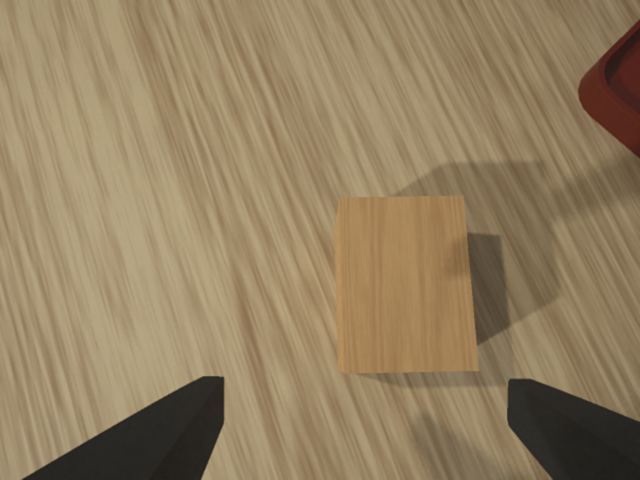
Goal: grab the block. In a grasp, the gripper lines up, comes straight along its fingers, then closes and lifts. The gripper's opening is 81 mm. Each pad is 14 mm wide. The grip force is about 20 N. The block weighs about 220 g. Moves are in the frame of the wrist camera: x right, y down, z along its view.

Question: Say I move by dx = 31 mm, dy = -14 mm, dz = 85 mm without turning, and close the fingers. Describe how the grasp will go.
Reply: The fingers miss it, and close on air.

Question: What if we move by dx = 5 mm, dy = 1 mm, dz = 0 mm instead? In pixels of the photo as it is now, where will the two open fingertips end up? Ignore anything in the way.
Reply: [241, 403] and [524, 405]

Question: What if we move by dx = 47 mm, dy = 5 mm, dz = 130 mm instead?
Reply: [356, 330] and [503, 331]

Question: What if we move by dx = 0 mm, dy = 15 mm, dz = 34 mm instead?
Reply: [243, 409] and [470, 411]

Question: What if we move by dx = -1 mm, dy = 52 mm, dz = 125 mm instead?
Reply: [266, 421] and [416, 422]

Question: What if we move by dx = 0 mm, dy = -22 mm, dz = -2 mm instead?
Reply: [223, 321] and [510, 324]

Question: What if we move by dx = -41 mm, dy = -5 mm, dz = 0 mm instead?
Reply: [80, 382] and [363, 384]

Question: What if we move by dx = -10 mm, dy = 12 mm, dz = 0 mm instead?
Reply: [190, 439] and [473, 441]
